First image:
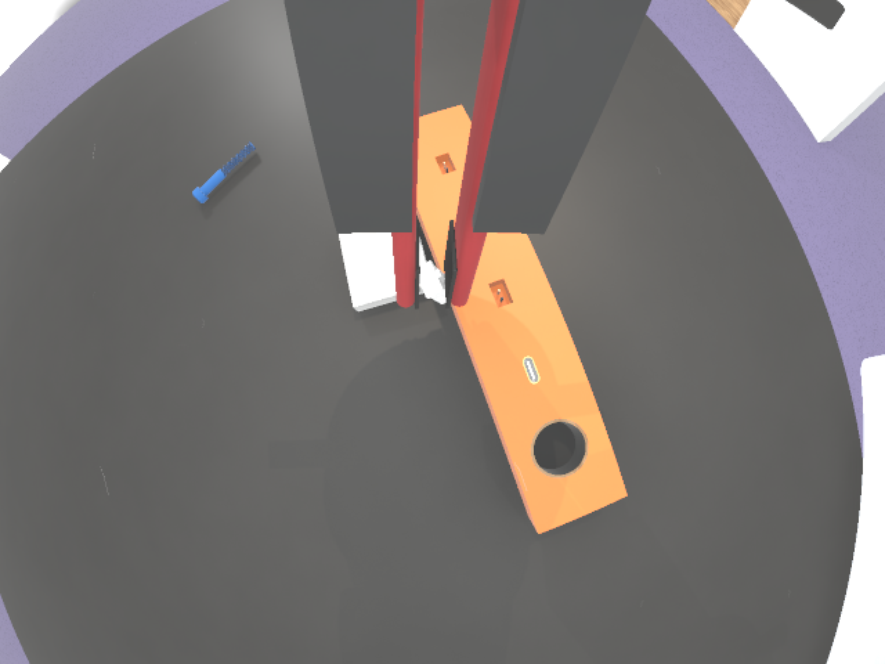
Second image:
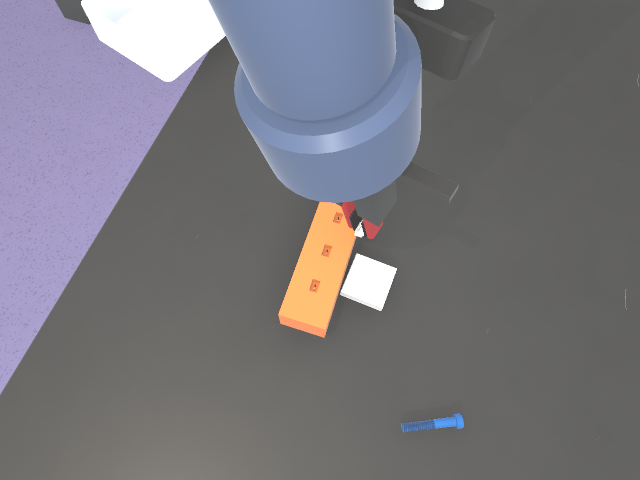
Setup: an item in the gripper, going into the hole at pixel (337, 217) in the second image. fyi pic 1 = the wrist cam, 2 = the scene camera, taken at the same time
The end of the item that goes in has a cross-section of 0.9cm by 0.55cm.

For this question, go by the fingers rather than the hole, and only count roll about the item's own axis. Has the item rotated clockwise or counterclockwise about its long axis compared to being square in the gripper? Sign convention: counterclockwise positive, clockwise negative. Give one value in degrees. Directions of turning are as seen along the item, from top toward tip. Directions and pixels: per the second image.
22
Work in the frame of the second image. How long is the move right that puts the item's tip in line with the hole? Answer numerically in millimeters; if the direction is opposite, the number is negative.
-17
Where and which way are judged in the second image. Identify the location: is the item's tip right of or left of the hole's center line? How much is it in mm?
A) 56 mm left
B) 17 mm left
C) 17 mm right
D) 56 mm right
C
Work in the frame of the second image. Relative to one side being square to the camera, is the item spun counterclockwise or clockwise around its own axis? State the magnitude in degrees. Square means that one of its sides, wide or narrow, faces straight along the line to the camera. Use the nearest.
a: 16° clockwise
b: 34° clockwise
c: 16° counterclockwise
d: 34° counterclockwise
d
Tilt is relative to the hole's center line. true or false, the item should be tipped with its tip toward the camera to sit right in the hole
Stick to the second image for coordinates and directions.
true
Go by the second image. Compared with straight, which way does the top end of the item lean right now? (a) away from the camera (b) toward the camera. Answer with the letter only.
b
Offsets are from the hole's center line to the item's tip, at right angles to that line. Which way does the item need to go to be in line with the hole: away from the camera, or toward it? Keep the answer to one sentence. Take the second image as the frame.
It needs to go away from the camera.
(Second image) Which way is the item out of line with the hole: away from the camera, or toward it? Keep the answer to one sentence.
It is out of line toward the camera.
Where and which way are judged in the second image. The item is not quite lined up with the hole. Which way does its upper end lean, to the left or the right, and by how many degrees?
To the right, 16°
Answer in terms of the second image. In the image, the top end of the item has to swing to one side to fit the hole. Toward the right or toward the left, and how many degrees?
Toward the left, 16°
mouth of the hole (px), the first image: (500, 292)
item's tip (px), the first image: (444, 289)
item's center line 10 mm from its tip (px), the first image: (433, 282)
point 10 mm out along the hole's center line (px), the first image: (503, 284)
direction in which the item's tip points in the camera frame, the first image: [0.35, 0.14, 0.92]
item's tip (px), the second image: (358, 230)
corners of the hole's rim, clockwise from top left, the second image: (336, 211), (343, 213), (339, 224), (332, 222)
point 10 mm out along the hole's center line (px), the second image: (338, 211)
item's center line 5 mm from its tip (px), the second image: (361, 229)
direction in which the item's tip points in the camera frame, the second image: [-0.27, 0.26, 0.93]
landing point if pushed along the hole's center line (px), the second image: (358, 232)
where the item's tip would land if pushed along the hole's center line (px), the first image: (444, 292)
